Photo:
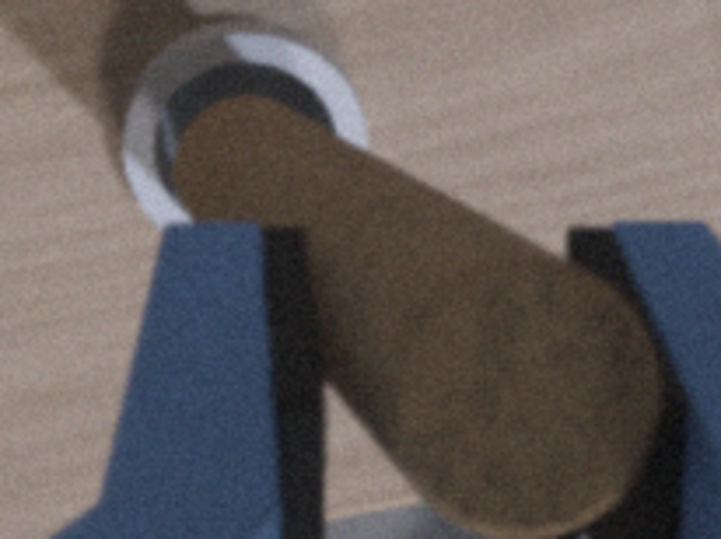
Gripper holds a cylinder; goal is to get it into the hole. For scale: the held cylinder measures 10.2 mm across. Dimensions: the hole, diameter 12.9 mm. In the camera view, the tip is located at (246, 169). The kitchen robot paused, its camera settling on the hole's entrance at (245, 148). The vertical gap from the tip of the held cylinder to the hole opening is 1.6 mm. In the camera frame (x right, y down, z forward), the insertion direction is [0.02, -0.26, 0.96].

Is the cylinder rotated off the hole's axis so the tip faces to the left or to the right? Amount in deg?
Left, 8°
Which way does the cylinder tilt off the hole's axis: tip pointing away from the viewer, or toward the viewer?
Away
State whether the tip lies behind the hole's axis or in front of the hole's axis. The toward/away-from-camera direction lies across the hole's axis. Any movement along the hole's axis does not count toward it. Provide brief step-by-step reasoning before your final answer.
Tip at (246, 169), hole at (245, 148)
Gap along the axis ≈ 1.6 mm
Pushed straight in, it lands at (245, 160)
Its miss has a component of 11.9 px away from the viewer
Scale that way ≈ 13.36 px/mm
Offset = 11.9 / 13.36 = 0.9 mm
Final answer: Behind
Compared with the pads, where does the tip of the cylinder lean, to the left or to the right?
Left
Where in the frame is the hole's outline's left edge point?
(153, 154)
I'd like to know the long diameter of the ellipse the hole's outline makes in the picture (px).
185 px
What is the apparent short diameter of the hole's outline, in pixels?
171 px
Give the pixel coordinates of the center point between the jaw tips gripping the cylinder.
(432, 335)
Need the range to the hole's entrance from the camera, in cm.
14.5 cm
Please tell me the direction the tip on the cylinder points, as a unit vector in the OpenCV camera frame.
[-0.09, 0.03, 1.00]
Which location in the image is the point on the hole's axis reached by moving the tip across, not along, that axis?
(246, 157)
